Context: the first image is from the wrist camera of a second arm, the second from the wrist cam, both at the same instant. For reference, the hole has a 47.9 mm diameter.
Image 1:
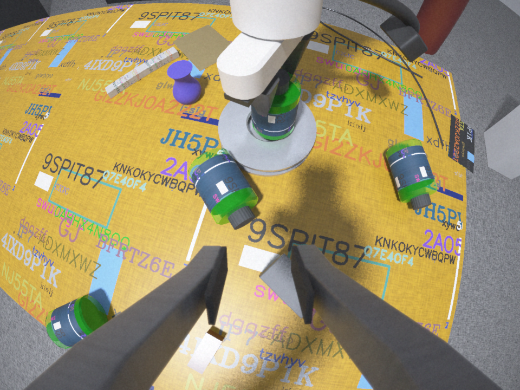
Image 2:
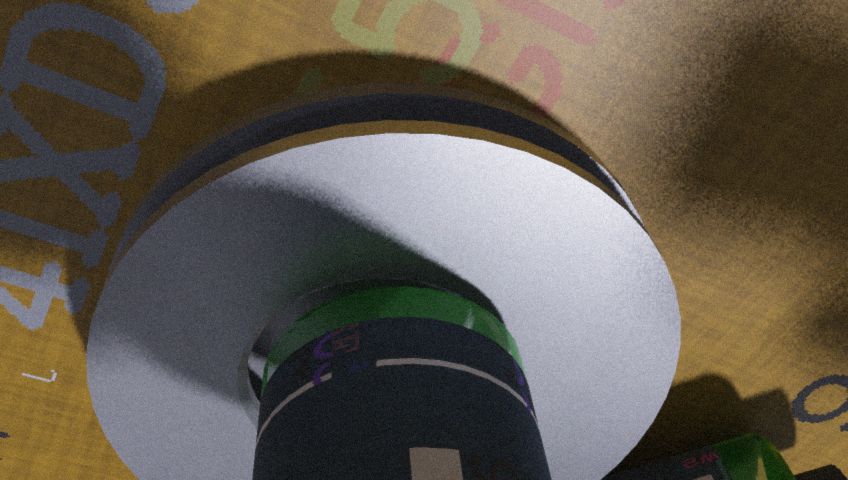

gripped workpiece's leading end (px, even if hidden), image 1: [273, 122]
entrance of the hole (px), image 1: [268, 122]
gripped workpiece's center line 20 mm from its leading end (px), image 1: [274, 112]
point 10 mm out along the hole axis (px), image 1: [269, 117]
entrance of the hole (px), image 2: [376, 383]
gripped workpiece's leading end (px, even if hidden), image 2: [393, 376]
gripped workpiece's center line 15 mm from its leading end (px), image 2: [398, 443]
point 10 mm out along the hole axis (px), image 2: [379, 424]
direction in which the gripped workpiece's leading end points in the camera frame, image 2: [-0.08, -0.61, 0.79]
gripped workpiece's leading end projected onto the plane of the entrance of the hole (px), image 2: [392, 366]
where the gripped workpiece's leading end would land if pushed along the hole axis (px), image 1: [273, 123]
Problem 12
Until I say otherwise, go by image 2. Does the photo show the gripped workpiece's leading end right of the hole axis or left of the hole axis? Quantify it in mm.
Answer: 3.3 mm right
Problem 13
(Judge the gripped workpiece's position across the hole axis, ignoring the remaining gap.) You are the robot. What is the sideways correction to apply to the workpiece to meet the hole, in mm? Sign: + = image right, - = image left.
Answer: -3.3 mm
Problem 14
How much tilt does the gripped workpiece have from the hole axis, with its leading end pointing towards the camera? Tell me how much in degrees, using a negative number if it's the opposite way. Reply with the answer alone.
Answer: 1
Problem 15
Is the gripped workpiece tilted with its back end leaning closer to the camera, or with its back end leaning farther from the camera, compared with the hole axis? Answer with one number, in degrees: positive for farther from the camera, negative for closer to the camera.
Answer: 1
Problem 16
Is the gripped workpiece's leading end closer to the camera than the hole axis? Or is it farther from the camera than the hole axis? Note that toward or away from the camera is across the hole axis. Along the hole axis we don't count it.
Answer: closer
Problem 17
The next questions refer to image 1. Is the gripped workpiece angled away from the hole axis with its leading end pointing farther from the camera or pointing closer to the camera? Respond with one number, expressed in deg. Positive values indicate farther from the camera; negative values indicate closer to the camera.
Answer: -1
